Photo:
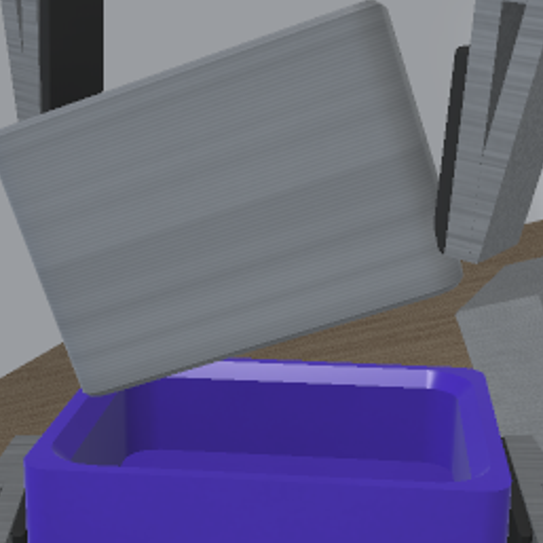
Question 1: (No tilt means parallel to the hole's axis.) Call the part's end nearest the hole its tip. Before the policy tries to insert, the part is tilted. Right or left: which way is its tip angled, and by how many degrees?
Right, 19.5 degrees
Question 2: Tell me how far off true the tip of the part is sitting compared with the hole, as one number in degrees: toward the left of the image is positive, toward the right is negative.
-19.5°
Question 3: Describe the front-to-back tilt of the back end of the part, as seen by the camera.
Leaning away from the camera
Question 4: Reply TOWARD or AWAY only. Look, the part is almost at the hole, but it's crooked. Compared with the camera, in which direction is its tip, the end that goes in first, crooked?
TOWARD
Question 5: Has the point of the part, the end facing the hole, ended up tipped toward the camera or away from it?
Toward the camera
